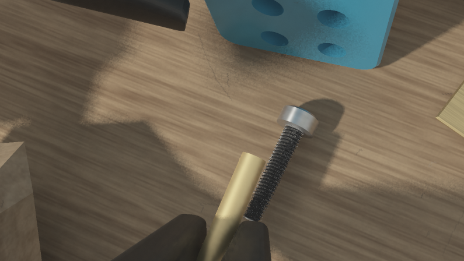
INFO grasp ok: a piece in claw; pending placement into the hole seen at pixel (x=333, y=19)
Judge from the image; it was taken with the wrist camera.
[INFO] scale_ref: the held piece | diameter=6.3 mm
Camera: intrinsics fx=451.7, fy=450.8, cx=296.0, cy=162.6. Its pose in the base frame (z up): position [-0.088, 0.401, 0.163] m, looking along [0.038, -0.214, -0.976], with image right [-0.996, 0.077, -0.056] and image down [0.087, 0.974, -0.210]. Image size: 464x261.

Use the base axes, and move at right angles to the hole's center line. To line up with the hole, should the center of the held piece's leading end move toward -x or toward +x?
-x
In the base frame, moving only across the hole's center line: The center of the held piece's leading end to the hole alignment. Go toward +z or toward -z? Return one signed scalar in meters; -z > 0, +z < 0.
-0.0071
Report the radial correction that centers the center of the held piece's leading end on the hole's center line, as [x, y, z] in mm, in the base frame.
[-11.0, 3.6, 7.1]
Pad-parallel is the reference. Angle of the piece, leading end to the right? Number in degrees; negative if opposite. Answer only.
16
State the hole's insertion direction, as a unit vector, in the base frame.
[-0.31, -0.95, 0.00]
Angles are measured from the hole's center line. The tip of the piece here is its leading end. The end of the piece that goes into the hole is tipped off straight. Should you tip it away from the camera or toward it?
away
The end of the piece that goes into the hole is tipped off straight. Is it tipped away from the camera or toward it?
toward
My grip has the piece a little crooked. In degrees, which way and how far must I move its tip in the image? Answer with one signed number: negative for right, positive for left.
8°
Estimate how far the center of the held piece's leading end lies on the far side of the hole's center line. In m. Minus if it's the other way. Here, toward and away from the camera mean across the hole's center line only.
0.0088
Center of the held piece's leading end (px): (254, 157)
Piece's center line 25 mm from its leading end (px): (213, 251)
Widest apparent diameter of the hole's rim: 34 px
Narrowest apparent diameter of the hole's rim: 17 px
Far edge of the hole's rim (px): (330, 27)
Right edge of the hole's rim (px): (349, 24)
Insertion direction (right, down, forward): [0.24, -0.95, 0.19]
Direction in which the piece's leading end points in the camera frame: [0.38, -0.91, 0.15]
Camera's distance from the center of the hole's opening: 11.8 cm
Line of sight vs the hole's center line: 61°
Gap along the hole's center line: 0.0371 m
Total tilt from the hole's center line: 9°
